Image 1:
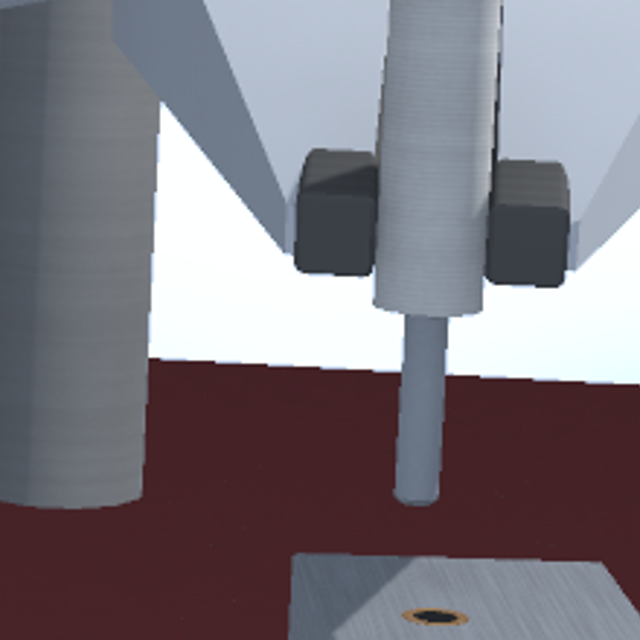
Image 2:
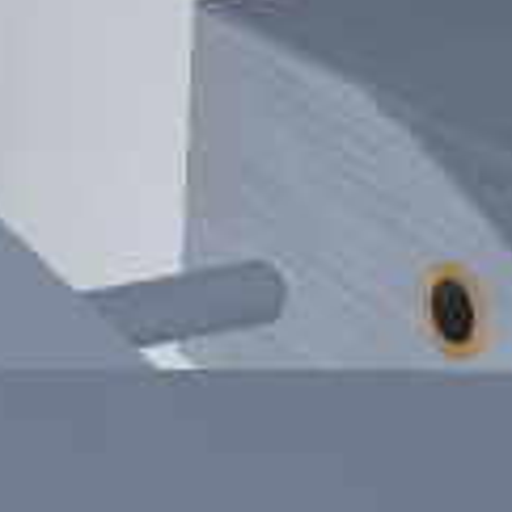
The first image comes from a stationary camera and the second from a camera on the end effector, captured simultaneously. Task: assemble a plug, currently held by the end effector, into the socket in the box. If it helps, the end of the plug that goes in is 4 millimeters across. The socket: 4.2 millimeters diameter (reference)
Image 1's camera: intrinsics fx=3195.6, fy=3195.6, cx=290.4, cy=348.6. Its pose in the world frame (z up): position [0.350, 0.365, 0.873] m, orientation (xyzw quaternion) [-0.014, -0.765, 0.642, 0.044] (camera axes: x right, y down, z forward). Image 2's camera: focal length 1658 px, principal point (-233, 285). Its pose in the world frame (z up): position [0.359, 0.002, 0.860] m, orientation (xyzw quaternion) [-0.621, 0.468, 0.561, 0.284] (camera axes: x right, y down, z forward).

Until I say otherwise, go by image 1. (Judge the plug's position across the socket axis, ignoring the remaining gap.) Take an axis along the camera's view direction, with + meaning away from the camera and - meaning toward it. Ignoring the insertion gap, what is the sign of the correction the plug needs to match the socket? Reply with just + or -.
+
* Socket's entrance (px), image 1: (435, 617)
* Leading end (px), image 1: (416, 502)
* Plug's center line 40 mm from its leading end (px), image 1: (441, 63)
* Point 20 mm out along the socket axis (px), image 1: (448, 405)
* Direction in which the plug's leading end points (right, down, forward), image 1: [-0.05, 0.98, 0.17]
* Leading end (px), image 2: (273, 289)
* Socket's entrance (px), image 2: (452, 310)
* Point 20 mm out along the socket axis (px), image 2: (157, 369)
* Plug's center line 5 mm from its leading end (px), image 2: (198, 303)
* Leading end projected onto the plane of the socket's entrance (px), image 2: (436, 258)
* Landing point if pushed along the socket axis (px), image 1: (409, 622)
